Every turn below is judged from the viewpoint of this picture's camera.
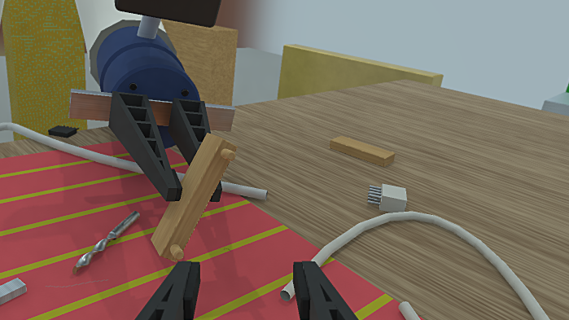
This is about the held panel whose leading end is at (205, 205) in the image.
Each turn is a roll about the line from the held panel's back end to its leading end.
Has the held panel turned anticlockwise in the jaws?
no
